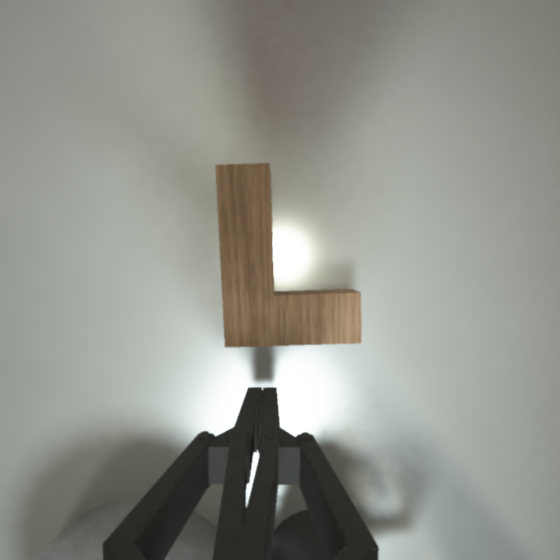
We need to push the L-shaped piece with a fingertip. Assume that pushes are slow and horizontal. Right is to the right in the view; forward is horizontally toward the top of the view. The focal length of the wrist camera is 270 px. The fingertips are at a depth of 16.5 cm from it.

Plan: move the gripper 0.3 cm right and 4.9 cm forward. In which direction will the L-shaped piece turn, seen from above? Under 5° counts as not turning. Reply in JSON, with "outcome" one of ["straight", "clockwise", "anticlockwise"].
{"outcome": "straight"}
